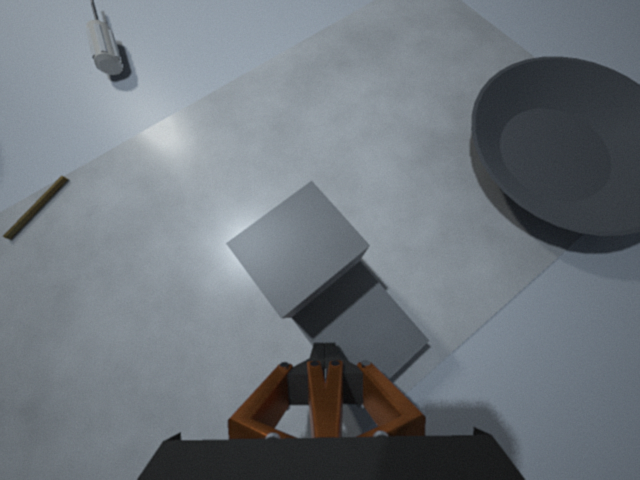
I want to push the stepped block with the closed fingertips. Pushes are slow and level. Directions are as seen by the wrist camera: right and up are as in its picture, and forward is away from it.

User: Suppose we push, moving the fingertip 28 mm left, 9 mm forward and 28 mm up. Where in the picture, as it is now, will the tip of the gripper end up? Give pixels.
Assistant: (280, 304)

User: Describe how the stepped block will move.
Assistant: It slides, and turns clockwise by about 20° (seen from above).
